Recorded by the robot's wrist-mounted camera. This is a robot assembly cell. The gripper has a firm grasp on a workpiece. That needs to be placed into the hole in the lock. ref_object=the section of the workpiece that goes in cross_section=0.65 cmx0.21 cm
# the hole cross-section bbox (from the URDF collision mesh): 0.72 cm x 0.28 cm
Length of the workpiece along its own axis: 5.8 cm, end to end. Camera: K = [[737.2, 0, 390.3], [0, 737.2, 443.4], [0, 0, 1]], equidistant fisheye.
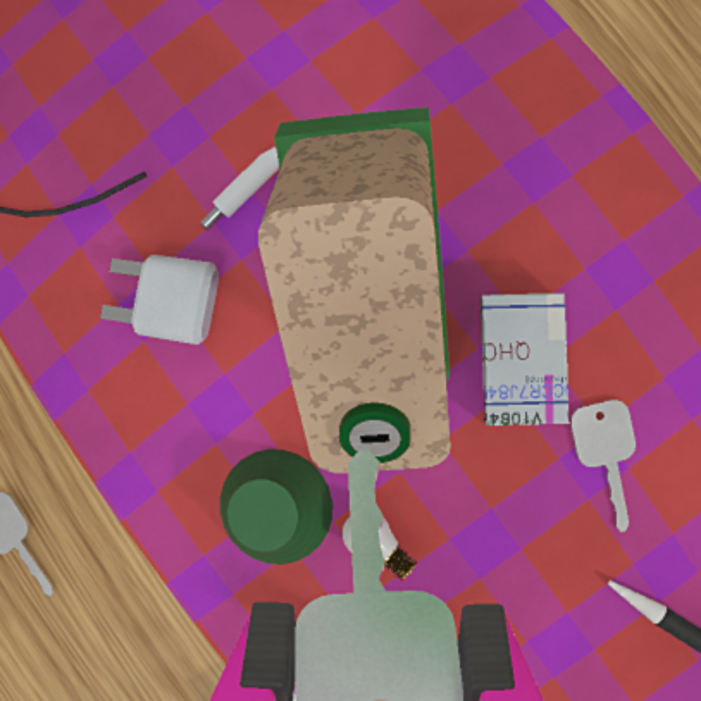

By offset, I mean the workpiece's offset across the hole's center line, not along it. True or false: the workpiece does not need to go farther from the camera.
False
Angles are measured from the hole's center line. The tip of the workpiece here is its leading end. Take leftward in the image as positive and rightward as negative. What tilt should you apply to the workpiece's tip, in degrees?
-5°
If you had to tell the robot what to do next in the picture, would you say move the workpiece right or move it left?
I'd say move it right.
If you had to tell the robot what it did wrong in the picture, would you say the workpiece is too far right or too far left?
I'd say it's too far left.
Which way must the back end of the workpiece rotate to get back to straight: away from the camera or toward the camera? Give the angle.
Toward the camera, 6°
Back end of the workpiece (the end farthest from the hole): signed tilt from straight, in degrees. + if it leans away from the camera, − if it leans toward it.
6°
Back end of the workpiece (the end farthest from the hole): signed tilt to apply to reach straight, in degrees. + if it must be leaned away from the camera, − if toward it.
-6°
